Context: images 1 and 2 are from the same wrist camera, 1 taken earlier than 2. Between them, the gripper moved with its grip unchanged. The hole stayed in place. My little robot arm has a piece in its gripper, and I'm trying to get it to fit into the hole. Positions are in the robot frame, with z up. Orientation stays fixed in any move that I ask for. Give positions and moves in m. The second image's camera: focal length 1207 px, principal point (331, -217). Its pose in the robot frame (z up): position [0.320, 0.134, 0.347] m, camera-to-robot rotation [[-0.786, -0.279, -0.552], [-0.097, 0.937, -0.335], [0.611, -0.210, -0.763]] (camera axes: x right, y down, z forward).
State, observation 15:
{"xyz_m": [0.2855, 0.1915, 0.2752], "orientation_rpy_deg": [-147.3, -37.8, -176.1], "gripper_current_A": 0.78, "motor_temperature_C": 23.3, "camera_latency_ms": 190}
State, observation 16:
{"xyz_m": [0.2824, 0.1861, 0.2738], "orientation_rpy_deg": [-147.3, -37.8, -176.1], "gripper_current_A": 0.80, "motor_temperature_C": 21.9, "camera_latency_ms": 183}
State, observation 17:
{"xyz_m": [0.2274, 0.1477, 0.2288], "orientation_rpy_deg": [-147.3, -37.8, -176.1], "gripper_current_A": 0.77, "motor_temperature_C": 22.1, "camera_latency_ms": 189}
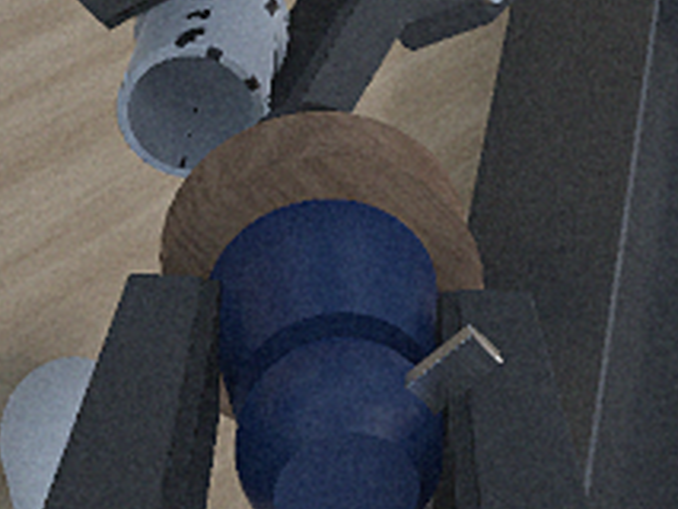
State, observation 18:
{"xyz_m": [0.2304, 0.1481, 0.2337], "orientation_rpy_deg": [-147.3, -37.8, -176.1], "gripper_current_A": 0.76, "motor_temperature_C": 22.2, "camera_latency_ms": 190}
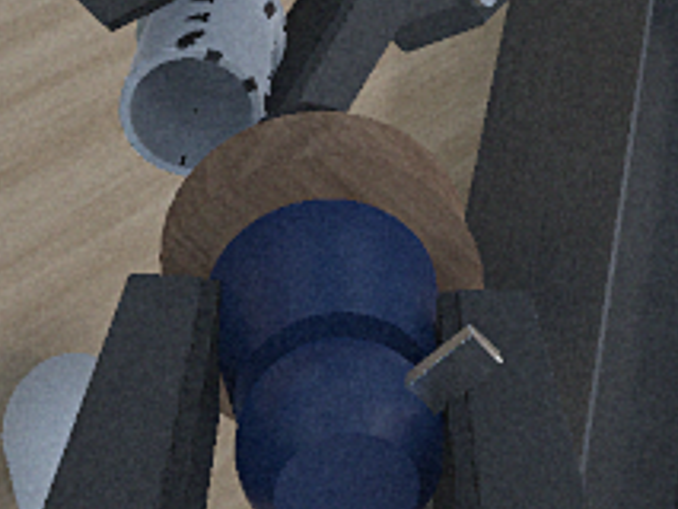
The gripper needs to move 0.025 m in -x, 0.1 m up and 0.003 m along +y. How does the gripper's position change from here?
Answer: [-0.0250, 0.0030, 0.1000]
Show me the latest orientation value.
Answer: [-147.3, -37.8, -176.1]
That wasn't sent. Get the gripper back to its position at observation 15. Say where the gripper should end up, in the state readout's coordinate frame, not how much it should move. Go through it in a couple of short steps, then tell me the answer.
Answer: Now at [0.2304, 0.1481, 0.2337]
Move by [0.0551, 0.0434, 0.0415]
x: 0.2304 + 0.0551 = 0.2855
y: 0.1481 + 0.0434 = 0.1915
z: 0.2337 + 0.0415 = 0.2752
So: [0.2855, 0.1915, 0.2752]
